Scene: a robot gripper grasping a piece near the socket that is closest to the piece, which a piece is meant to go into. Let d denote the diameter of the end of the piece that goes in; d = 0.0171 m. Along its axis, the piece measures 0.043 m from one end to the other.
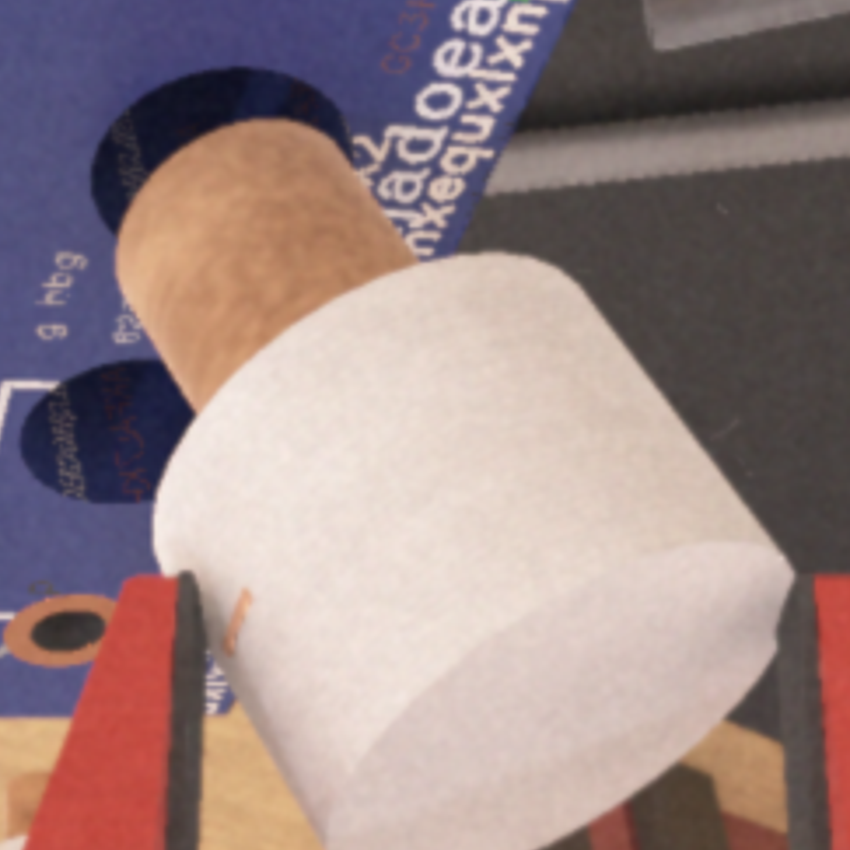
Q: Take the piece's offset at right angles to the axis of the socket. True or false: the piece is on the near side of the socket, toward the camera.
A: False

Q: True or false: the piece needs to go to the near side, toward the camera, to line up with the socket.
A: True

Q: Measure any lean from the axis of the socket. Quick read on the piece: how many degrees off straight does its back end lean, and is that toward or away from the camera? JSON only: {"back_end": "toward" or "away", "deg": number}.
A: {"back_end": "away", "deg": 2}

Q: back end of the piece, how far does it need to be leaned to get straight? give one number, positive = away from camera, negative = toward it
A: -2°

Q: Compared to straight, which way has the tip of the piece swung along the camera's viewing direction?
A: Toward the camera

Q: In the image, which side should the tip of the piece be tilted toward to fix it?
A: Right

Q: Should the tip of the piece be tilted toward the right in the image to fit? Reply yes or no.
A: yes

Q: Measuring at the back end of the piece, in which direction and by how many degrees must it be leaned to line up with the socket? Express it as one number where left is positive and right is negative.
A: +16°
